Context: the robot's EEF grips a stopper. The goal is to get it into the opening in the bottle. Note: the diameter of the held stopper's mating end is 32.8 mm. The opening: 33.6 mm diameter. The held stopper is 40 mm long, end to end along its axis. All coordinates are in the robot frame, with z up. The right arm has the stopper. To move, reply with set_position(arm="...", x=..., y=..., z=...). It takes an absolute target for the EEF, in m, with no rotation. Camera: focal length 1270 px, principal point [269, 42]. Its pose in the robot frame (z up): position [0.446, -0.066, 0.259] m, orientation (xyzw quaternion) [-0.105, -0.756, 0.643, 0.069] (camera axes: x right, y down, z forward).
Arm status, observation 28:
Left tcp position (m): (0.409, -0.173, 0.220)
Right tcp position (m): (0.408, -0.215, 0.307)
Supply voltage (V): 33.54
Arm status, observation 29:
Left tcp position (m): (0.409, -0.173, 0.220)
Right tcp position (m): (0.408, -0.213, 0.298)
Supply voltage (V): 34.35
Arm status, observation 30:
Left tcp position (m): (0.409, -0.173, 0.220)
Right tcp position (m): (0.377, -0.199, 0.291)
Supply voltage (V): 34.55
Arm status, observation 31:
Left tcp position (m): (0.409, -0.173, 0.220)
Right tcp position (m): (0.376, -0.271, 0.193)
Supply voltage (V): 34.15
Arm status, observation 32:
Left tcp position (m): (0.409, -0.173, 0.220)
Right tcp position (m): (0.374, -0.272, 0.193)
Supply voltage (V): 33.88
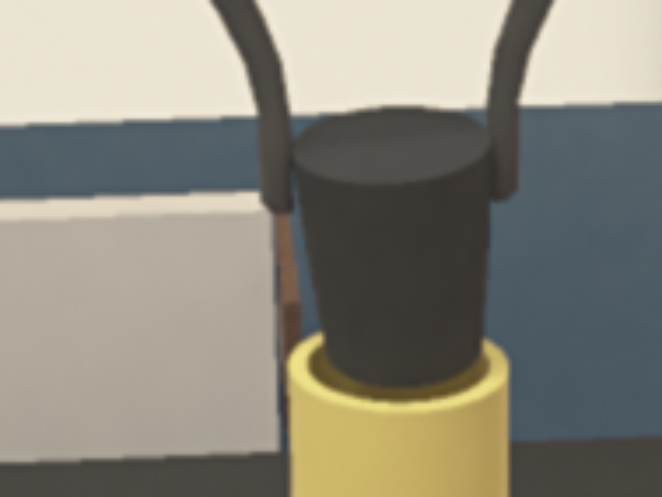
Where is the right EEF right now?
(0.374, -0.272, 0.193)
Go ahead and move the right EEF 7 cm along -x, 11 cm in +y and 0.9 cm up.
set_position(arm="right", x=0.304, y=-0.162, z=0.202)
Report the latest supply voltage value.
33.88 V
